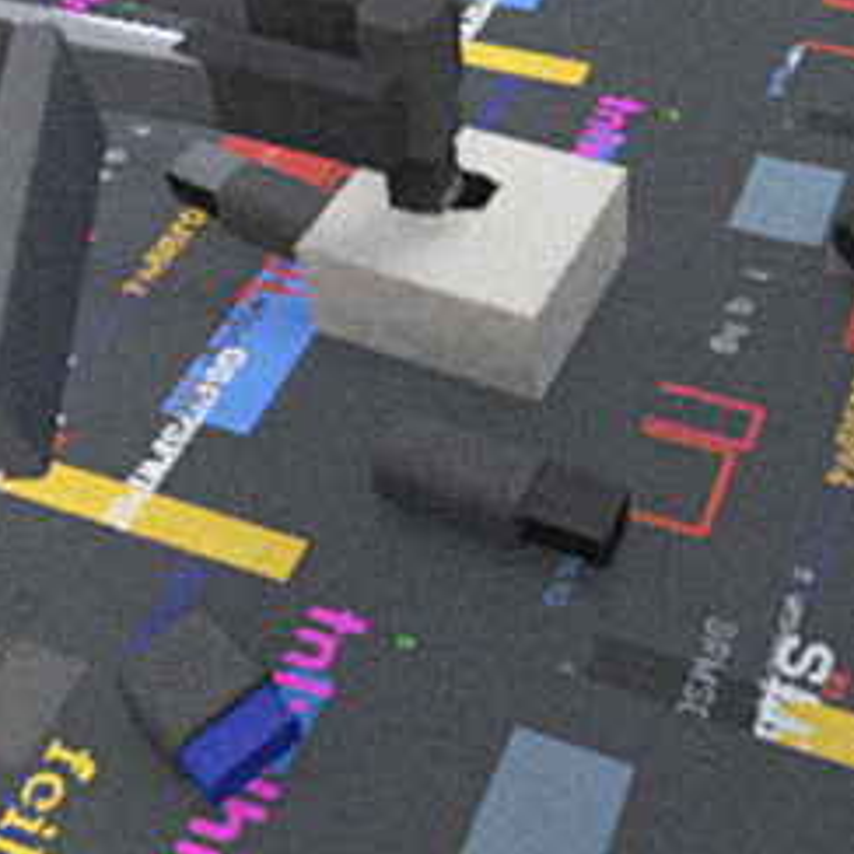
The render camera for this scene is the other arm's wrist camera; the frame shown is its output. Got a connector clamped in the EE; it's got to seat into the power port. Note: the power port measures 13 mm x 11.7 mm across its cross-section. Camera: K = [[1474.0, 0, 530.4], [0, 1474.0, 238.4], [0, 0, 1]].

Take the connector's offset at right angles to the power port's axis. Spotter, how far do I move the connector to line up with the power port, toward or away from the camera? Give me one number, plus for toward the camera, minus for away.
-6.4 mm
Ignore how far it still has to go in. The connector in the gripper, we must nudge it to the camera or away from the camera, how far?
Away from the camera, 6.4 mm.
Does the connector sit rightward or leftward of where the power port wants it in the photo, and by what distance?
Leftward, 7.9 mm
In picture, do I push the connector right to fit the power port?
Yes
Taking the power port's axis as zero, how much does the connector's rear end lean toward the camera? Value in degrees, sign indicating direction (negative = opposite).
0
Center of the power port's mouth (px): (467, 191)
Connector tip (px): (428, 195)
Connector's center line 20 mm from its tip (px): (417, 115)
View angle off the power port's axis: 49°
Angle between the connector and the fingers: 88°
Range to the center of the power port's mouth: 30.1 cm
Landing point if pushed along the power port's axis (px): (430, 215)
